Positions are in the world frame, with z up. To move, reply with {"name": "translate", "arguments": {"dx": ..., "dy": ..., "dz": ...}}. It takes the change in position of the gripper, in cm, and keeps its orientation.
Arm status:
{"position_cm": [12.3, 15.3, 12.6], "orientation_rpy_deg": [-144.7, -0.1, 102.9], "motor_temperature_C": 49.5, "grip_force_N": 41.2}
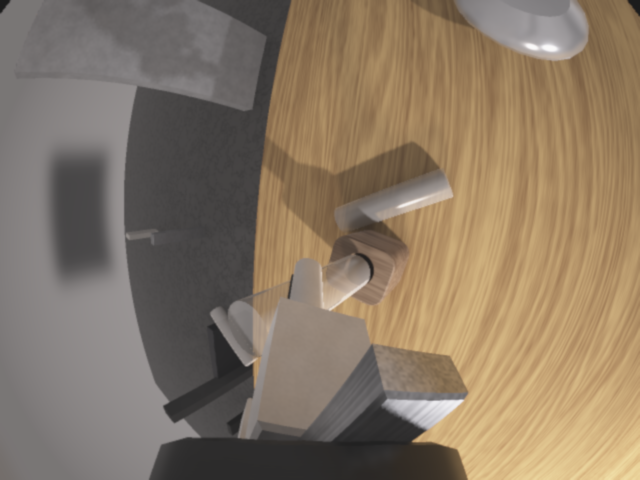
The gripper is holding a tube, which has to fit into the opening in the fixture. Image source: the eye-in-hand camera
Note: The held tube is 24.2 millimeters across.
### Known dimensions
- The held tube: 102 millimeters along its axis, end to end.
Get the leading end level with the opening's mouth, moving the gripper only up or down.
{"name": "translate", "arguments": {"dx": 0.0, "dy": 0.0, "dz": -0.7}}
